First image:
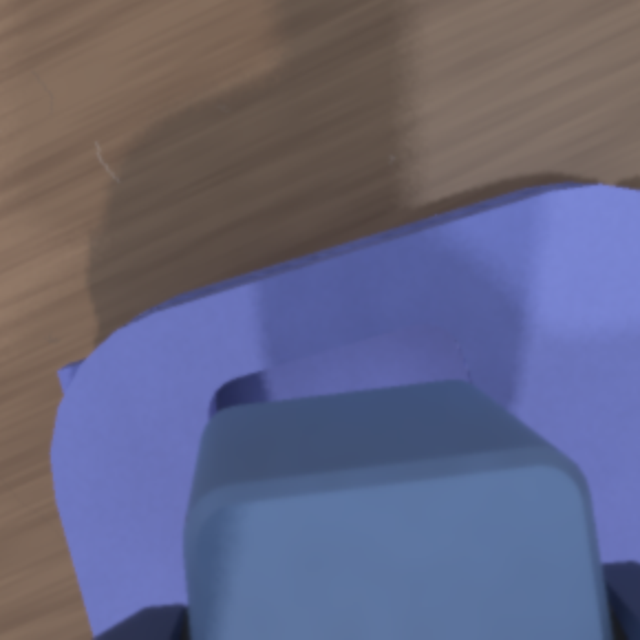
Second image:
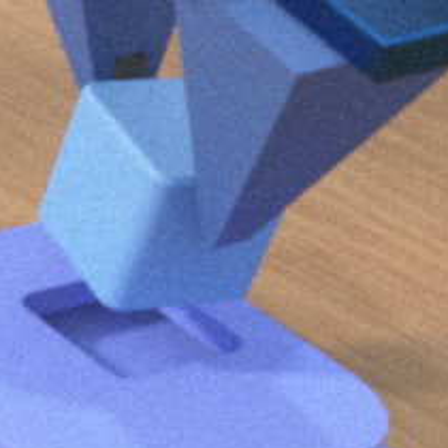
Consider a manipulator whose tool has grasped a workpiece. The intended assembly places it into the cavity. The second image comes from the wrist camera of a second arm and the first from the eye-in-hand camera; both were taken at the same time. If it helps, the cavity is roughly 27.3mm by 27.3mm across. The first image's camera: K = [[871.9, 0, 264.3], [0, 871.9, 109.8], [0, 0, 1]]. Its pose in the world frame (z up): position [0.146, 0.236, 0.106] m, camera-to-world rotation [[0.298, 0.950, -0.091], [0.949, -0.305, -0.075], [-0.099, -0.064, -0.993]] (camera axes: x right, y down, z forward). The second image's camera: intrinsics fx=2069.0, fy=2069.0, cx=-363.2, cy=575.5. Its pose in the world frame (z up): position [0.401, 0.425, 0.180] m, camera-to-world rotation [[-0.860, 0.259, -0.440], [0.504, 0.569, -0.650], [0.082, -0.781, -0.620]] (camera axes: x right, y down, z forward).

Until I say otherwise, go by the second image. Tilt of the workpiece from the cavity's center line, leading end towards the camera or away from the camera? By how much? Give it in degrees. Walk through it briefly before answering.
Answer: Leading end at (140, 257)
20 mm back along its center line: (183, 149)
If it were straight, that would be at (171, 140)
The difference has a component of 4.6 px towards the camera
At about 2.85 px/mm, that's 4.6 / 2.85 = 1.6 mm
Its back end leans asin(1.6 / 20) = 5° that way, so its leading end points away from the camera
Answer: 5° away
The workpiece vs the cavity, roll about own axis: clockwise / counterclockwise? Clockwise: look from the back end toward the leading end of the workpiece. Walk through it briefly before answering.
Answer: Across its leading end, its midline runs from (72, 263) to (206, 251)
Matched to the cavity, that would run from (80, 272) to (198, 243)
So it's rolled about 11° clockwise
Answer: clockwise
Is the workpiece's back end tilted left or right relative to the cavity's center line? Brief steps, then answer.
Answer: Leading end at (140, 257)
20 mm back along its center line: (183, 149)
If it were straight, that would be at (171, 140)
The difference has a component of 14.2 px right
At about 6.81 px/mm, that's 14.2 / 6.81 = 2.1 mm
Its back end leans asin(2.1 / 20) = 6° that way, so its leading end points left
Answer: right
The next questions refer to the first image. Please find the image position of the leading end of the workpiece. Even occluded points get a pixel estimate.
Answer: (359, 541)
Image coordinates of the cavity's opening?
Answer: (363, 482)
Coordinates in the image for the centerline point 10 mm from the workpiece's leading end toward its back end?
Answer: (376, 590)
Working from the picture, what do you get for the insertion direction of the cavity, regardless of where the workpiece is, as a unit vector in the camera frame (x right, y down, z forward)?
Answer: [0.10, 0.06, 0.99]
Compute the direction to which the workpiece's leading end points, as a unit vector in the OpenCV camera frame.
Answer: [-0.02, 0.11, 0.99]
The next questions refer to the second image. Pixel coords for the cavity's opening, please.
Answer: (131, 321)
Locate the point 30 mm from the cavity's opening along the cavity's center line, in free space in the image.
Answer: (177, 150)
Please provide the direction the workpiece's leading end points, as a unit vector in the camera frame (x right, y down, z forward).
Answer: [-0.16, 0.70, 0.70]
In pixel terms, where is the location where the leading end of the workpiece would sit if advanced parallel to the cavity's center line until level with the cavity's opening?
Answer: (123, 320)
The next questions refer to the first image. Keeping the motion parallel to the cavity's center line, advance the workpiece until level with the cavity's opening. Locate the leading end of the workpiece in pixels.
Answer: (358, 493)
